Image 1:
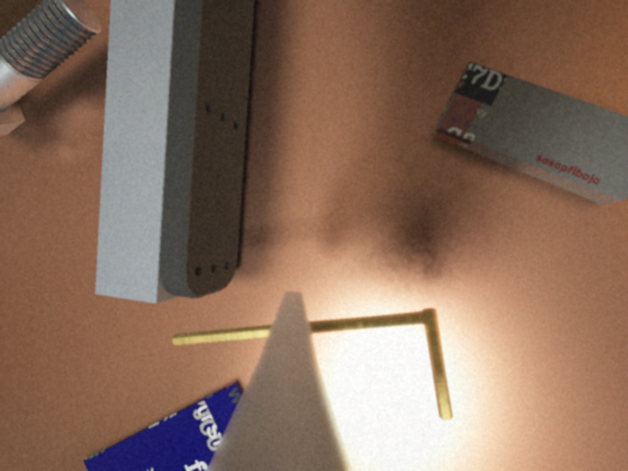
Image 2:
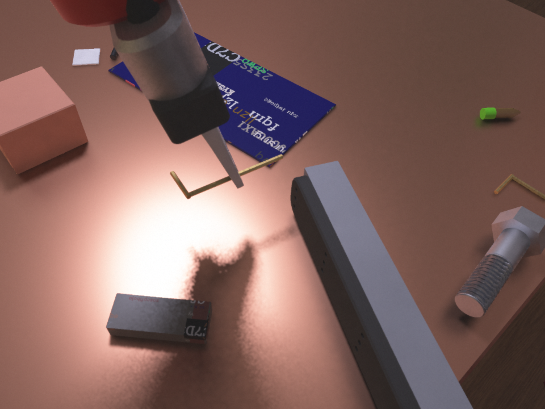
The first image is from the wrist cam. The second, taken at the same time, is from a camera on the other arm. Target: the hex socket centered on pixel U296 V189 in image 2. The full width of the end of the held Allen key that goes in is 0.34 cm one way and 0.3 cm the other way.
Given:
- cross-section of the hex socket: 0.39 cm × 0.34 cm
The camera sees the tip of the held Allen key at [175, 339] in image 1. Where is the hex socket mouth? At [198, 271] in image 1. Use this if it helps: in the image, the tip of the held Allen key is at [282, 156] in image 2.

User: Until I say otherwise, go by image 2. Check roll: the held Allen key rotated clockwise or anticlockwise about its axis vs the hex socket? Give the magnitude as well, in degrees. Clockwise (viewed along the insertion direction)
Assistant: Can't tell exactly from this view: probably between 14 deg clockwise and 20 deg anticlockwise. A closer look or another angle would help.

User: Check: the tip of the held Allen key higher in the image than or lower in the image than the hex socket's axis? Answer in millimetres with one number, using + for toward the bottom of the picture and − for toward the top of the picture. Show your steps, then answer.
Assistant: Tip at [282, 156], hex socket at [296, 189]
Gap along the axis ≈ 5.5 mm
Pushed straight in, it lands at [289, 154]
Its miss has a component of 35.4 px toward the top of the picture
Scale that way ≈ 1.47 px/mm
Offset = 35.4 / 1.47 = 24.1 mm
Answer: -24.1

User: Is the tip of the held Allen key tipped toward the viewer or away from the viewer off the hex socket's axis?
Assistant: Away

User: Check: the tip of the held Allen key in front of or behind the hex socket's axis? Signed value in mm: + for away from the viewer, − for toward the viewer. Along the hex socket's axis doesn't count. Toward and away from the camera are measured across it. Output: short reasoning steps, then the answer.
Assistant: Image 2: tip at [282, 156], hex socket at [296, 189]
Image 1: tip at [175, 339], hex socket at [198, 271]
Let g be the gap along the axis, d the offset away from image 2's camera, and s the offset downward in image 2
s ≈ -24.0 mm
In image 2 it looks 4.4 mm out along the axis: 0.96 g + 0.27 d + 0.01 s = 4.4
In image 1 it looks 20.0 mm across the axis (down is positive): 0.49 d - 0.87 s = 20.0
Solving: g = 5.3 mm, d = -1.8 mm
Answer: -1.8

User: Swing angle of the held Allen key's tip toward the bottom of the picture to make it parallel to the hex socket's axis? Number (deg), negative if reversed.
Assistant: 10

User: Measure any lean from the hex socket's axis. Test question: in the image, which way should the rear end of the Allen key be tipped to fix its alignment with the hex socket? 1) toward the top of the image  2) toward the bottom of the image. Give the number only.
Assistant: 1
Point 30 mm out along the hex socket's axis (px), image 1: [281, 281]
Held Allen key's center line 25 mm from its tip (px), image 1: [254, 332]
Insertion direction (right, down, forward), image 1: [-0.96, -0.08, 0.26]
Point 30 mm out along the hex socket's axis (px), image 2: [254, 199]
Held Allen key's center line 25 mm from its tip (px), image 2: [249, 169]
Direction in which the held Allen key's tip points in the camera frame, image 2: [0.85, -0.39, 0.35]
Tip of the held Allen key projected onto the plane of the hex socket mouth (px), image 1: [159, 336]
